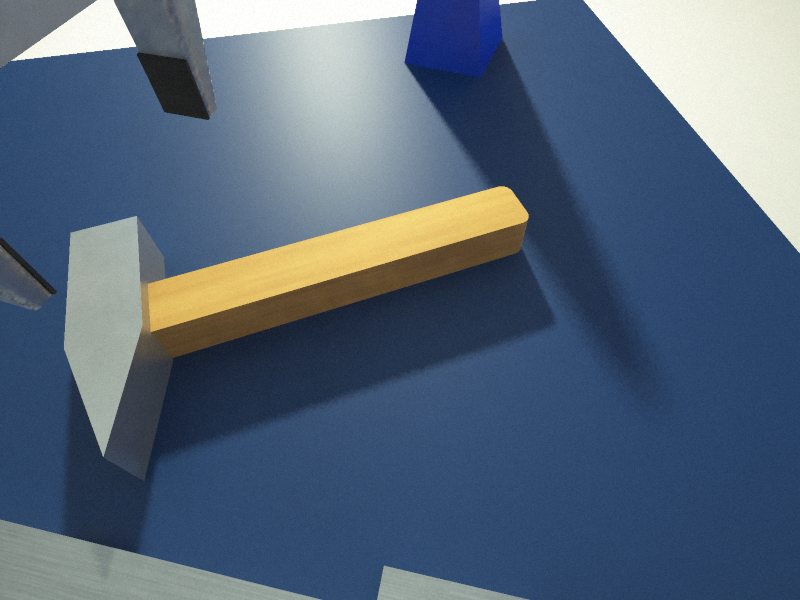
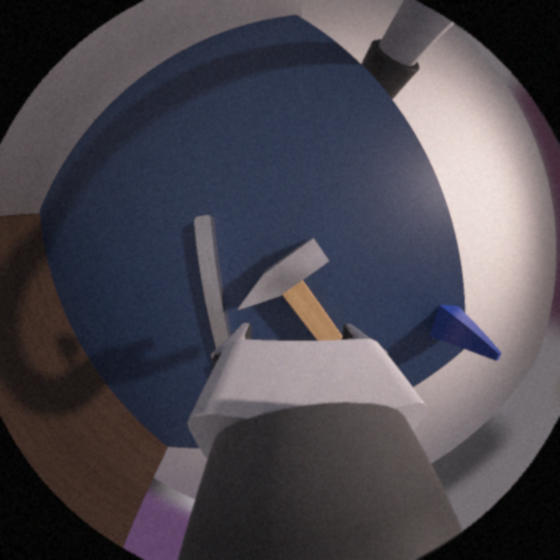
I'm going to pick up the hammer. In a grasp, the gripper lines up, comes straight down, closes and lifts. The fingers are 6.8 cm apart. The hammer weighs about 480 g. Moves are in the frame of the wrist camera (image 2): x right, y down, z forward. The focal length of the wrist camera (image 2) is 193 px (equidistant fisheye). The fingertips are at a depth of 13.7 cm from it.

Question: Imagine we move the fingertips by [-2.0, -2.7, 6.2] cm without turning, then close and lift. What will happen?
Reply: A finger hits the hammer on the way in.
